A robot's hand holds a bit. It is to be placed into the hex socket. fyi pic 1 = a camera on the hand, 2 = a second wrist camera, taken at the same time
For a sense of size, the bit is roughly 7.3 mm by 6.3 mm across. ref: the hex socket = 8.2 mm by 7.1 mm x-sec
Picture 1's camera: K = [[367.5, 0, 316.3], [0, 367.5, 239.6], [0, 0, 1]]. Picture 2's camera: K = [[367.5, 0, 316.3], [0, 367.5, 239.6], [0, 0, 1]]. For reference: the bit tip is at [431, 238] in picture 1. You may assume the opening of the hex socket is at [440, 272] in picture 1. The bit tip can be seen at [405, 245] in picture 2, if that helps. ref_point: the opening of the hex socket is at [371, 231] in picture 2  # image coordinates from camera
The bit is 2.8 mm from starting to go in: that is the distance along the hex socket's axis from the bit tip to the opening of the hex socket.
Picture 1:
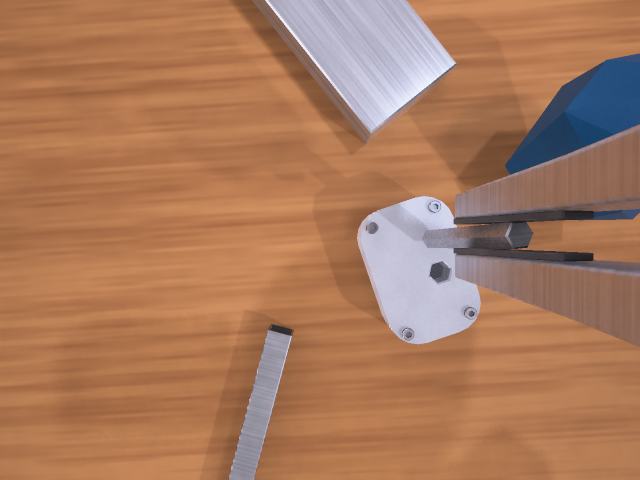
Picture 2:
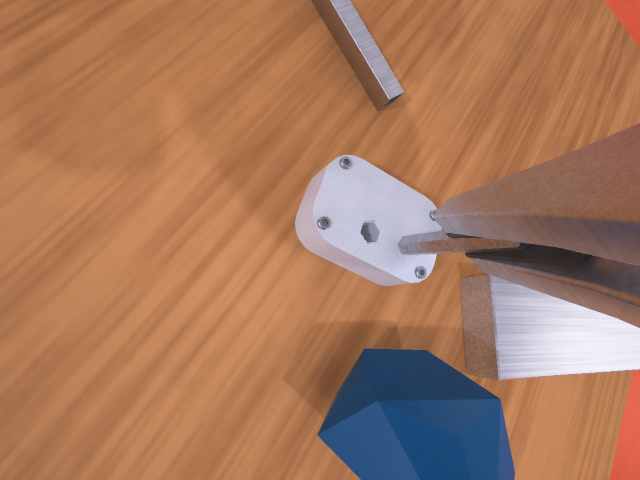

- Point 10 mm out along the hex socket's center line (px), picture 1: [449, 275]
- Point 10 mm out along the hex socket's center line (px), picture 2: [387, 225]
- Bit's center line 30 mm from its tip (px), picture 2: [467, 240]
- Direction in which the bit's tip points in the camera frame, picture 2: [-0.35, 0.07, 0.94]
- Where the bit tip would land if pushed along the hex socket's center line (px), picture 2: [400, 247]
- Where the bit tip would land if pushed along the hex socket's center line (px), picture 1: [428, 238]
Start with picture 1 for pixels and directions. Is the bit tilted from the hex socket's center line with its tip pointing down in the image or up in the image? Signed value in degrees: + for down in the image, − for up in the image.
3
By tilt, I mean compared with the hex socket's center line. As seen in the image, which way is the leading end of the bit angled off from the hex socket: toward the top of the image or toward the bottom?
bottom
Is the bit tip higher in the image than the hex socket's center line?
Yes
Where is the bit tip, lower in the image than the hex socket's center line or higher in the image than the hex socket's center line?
Higher
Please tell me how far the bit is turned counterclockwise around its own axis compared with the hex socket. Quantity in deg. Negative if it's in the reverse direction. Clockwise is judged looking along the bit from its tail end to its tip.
-13
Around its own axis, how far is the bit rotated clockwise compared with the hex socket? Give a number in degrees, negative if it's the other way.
13
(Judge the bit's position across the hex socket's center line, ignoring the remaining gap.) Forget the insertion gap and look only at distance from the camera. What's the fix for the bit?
Move it away from the camera.
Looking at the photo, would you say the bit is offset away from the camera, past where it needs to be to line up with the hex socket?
No
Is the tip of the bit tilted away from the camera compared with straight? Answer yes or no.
no
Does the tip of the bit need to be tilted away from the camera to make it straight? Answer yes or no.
yes
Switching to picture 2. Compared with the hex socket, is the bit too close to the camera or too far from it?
Too far
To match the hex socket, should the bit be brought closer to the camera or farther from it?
Closer
